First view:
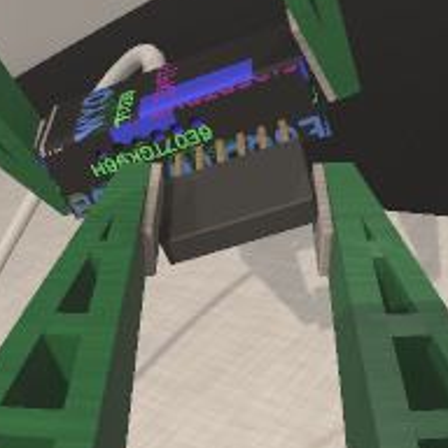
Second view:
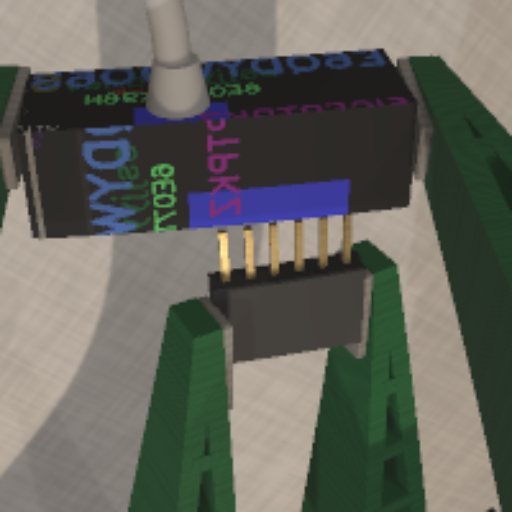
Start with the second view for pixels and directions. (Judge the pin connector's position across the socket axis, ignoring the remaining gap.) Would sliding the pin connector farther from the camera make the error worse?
Yes
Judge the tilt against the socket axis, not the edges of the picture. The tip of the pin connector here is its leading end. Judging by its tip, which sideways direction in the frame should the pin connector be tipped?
Right
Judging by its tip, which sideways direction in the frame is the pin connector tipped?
Left
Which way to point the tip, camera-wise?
Away from the camera.
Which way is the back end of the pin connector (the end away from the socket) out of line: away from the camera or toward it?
Away from the camera
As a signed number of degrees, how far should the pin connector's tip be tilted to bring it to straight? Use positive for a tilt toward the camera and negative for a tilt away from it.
-2°
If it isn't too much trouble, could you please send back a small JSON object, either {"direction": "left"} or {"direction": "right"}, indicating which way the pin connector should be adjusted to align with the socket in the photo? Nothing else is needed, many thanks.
{"direction": "left"}
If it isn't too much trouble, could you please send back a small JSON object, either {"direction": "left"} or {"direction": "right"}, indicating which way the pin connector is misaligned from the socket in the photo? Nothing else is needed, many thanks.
{"direction": "right"}
